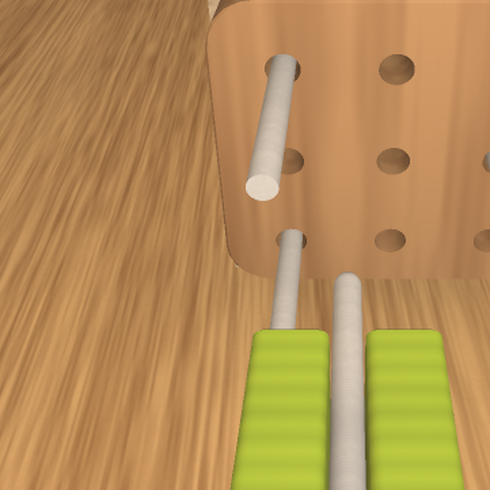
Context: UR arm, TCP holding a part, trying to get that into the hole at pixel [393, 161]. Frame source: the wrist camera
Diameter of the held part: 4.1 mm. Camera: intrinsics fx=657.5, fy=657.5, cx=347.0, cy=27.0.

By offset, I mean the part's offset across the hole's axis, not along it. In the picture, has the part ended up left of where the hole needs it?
Yes

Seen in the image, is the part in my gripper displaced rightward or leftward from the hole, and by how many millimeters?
Leftward, 8.3 mm

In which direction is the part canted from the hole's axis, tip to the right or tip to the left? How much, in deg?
0.0°

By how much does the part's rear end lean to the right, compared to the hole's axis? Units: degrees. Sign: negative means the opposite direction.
0.0

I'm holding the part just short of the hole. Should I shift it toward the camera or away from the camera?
I should shift it toward the camera.

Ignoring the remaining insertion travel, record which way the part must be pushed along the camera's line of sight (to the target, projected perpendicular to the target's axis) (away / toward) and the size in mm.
Toward, 4.3 mm

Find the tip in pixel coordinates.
(347, 275)

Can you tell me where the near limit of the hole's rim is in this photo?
(392, 147)

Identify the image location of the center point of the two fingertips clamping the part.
(347, 400)

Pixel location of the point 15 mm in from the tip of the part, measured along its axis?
(347, 366)

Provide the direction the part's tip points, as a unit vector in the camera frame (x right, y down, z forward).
[0.00, -0.45, 0.89]

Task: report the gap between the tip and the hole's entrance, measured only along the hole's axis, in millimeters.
21.1

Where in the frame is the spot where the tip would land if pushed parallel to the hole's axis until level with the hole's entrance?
(347, 182)

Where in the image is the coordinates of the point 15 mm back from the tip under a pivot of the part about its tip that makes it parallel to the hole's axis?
(347, 366)
